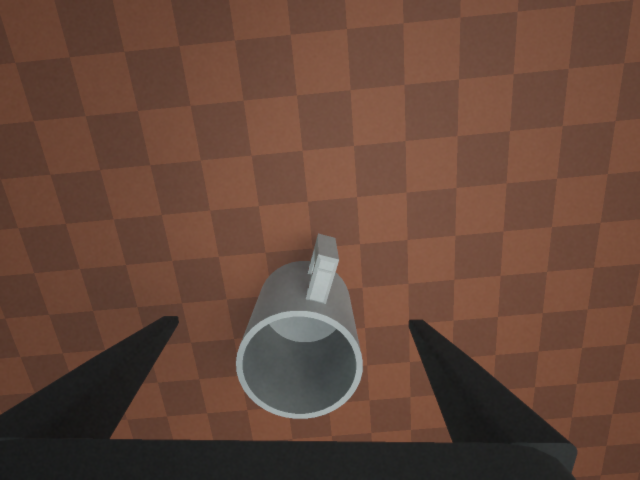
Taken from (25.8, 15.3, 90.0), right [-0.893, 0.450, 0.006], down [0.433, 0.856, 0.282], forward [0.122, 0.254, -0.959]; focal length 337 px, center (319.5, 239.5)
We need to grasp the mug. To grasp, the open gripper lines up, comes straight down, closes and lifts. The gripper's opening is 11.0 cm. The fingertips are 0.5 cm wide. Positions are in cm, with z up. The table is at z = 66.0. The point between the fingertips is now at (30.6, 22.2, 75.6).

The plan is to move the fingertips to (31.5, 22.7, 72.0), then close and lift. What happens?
It's held firmly, and lifts cleanly.

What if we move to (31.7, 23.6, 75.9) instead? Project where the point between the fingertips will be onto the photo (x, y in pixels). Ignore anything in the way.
(287, 356)

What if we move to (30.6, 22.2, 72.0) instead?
(298, 289)

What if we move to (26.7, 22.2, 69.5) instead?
(355, 247)
